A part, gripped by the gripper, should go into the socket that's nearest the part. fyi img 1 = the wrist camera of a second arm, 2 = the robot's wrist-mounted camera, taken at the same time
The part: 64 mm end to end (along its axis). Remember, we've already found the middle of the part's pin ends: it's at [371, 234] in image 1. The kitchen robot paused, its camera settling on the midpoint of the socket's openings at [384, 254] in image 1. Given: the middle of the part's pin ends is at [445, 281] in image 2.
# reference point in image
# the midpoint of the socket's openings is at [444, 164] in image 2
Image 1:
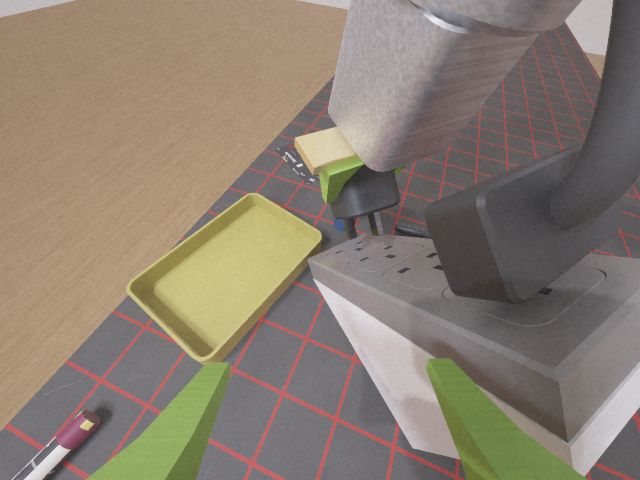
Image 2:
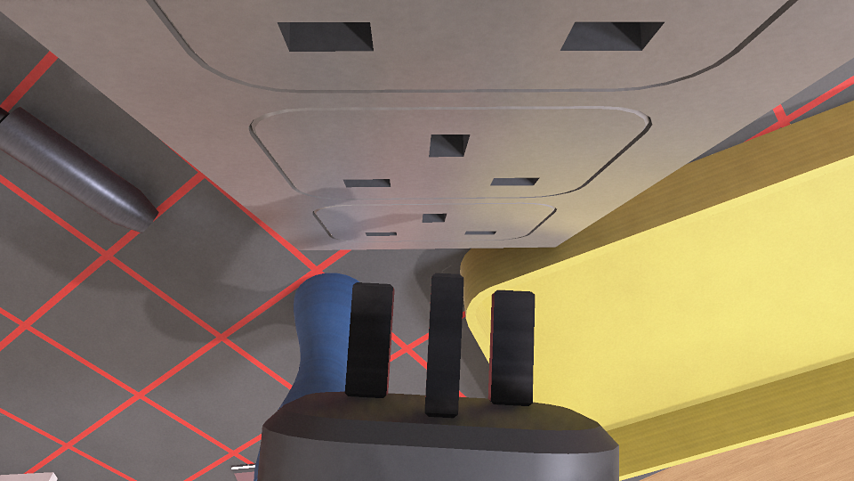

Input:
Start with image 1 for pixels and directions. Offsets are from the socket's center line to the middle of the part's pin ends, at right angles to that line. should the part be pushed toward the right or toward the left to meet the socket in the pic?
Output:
toward the right
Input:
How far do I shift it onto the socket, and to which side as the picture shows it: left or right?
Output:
4 mm to the right
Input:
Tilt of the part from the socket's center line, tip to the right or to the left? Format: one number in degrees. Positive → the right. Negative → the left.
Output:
-3
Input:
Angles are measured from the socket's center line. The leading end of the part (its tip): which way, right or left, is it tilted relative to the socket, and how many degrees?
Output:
Left, 3°
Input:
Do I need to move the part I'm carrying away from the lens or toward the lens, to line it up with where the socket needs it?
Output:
I need to move it toward the lens.
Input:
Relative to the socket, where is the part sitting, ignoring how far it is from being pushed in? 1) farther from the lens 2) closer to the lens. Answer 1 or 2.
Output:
1
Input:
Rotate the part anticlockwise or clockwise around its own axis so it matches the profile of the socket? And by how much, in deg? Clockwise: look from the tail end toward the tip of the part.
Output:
2° clockwise
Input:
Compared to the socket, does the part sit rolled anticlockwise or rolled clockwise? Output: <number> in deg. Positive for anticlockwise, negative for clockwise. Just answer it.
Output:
2
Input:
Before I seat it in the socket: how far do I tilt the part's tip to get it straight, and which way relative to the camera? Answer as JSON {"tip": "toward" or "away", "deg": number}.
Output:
{"tip": "away", "deg": 2}
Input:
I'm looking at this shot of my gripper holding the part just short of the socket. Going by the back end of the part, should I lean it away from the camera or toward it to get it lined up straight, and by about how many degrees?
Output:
Toward the camera, 2°
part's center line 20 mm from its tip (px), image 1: [365, 207]
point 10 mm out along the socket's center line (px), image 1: [380, 241]
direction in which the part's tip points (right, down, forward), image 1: [0.26, 0.95, 0.19]
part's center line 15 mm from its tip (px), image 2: [440, 389]
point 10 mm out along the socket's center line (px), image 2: [446, 237]
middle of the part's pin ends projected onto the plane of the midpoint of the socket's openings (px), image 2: [443, 179]
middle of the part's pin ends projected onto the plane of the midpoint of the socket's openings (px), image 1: [377, 253]
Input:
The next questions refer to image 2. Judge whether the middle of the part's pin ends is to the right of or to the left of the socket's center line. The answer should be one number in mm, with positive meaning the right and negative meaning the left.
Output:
0
